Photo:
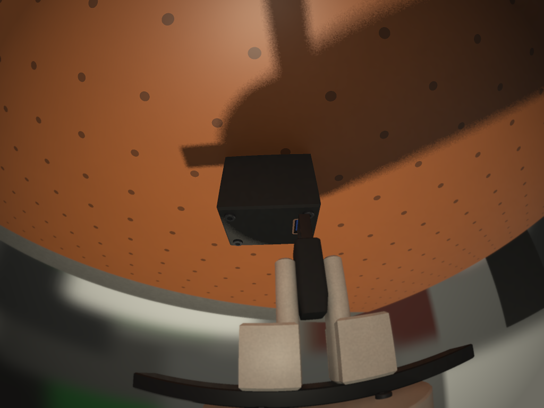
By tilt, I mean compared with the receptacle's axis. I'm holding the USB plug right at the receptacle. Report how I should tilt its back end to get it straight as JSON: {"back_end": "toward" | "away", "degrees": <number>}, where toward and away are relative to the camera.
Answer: {"back_end": "away", "degrees": 2}
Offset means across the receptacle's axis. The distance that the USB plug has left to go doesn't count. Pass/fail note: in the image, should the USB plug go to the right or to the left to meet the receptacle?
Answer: To the left
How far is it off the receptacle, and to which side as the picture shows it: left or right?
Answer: 1.9 mm to the right
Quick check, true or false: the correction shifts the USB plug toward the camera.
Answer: False
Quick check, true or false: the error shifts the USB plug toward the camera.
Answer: True
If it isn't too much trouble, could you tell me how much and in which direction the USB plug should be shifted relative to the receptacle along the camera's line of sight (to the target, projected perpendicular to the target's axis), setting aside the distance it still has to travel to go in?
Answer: 16.7 mm away from the camera
